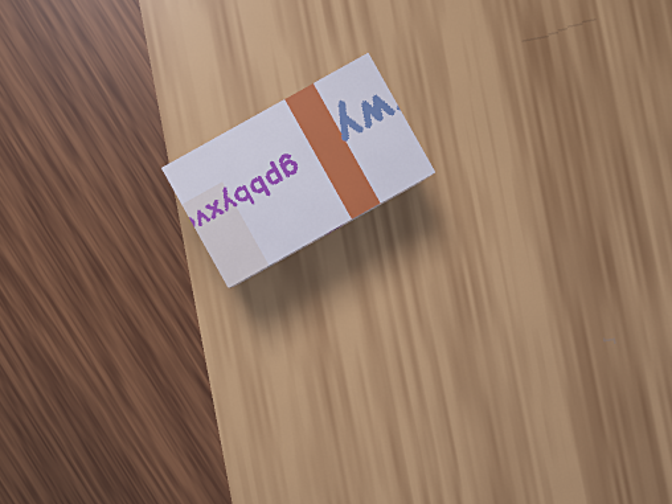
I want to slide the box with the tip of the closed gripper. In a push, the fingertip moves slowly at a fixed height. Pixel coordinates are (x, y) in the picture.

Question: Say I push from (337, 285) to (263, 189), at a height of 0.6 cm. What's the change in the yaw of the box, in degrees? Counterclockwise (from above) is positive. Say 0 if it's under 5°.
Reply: -25
